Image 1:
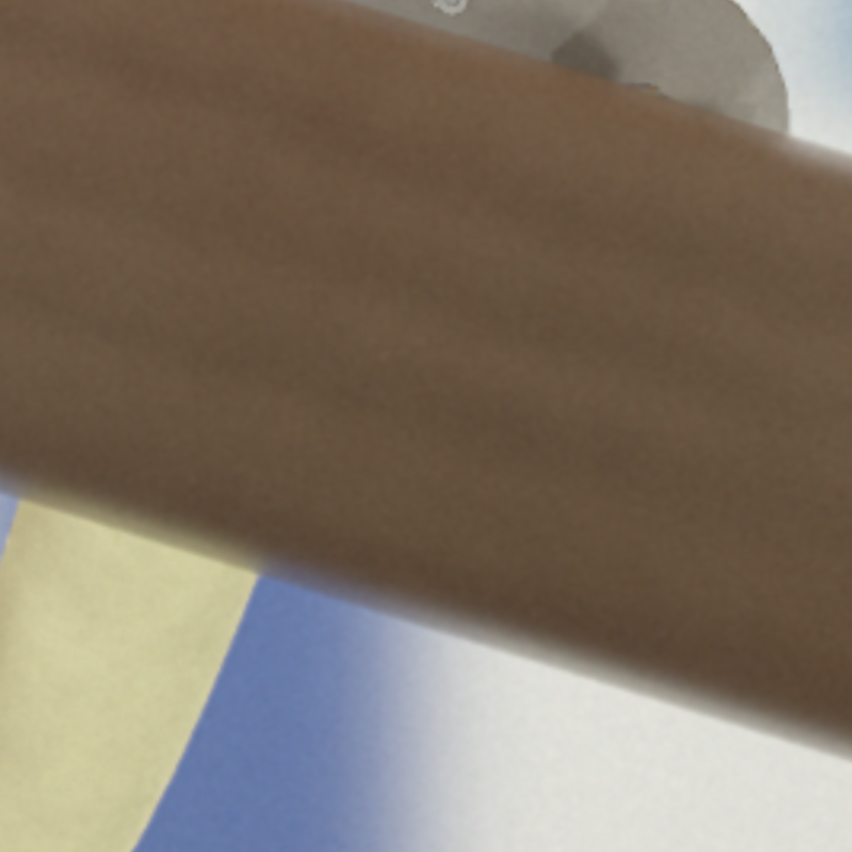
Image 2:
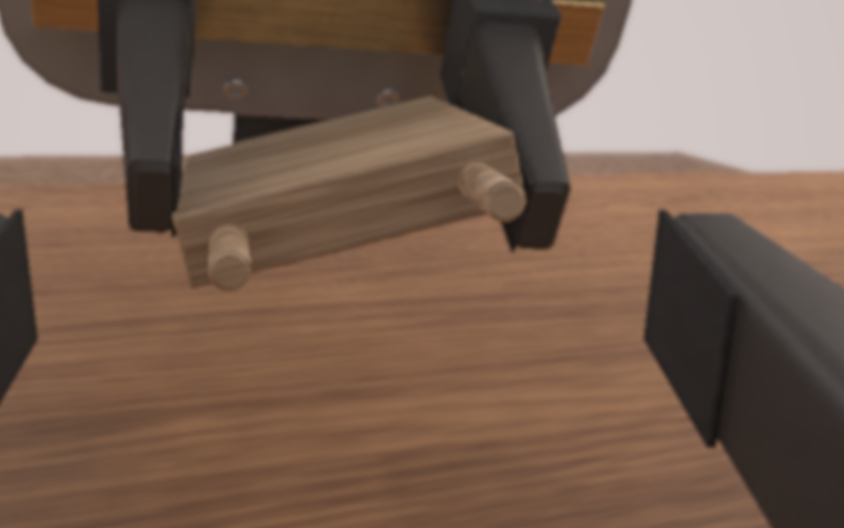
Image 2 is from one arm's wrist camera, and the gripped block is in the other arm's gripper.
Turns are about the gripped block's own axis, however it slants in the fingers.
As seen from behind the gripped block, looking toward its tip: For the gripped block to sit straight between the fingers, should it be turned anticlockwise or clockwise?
anticlockwise
